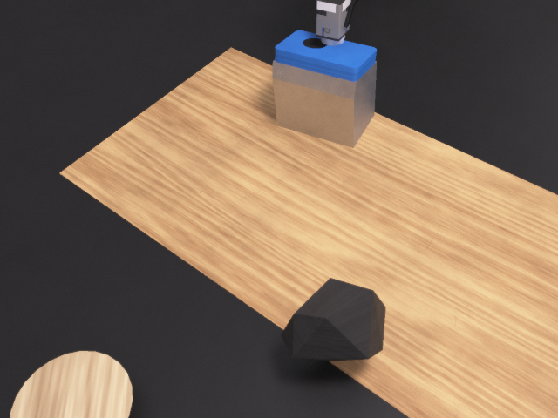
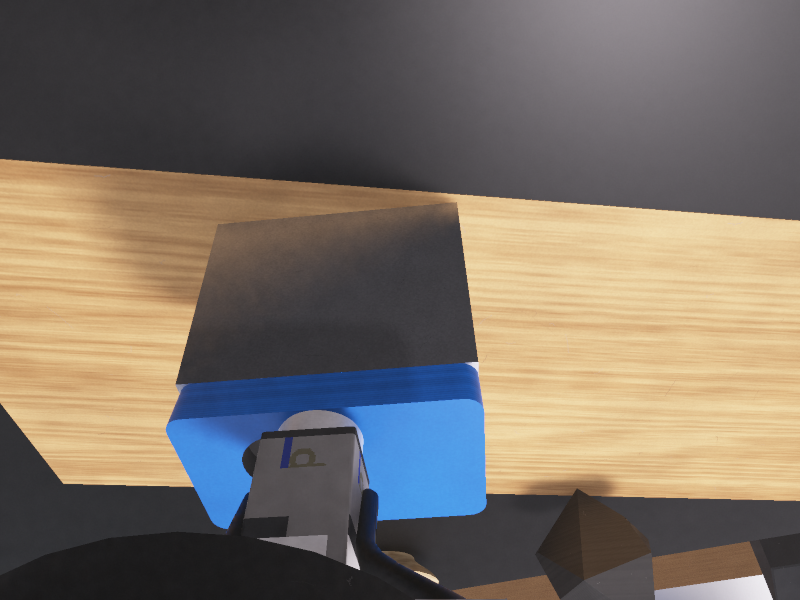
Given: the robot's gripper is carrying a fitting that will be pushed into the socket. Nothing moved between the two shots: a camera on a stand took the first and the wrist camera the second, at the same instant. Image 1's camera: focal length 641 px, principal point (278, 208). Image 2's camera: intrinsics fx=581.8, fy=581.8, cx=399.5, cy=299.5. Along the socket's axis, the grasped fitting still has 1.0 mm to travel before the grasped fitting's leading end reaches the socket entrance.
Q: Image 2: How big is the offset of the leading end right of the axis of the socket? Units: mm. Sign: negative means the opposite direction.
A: 7

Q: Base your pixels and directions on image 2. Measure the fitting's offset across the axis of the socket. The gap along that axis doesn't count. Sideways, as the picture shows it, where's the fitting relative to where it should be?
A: Too far right

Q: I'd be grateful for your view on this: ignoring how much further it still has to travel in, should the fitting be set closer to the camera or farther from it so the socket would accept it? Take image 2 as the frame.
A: farther

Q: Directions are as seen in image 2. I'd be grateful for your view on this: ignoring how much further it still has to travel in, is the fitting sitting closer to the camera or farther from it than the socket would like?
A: closer

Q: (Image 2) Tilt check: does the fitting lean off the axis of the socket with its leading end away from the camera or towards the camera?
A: towards

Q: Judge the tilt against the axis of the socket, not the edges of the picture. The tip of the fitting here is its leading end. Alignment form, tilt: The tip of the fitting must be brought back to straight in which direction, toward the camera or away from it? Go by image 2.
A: The tip must be brought back 4° away from the camera.
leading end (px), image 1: (332, 40)
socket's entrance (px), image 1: (314, 43)
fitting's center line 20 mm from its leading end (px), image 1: (333, 17)
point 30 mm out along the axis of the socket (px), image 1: (317, 6)
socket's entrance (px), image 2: (285, 463)
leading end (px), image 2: (320, 435)
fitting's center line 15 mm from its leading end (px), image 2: (313, 495)
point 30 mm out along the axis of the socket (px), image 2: (261, 588)
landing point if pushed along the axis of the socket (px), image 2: (321, 431)
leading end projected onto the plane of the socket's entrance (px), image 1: (332, 41)

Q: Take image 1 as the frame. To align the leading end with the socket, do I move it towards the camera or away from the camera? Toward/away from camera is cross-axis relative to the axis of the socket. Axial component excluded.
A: towards

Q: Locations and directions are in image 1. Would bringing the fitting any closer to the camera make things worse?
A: No

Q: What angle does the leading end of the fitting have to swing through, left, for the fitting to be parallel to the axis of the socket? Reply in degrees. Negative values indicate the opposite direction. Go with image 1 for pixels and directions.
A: 2

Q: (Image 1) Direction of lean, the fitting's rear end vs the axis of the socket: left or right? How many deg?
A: 2° left
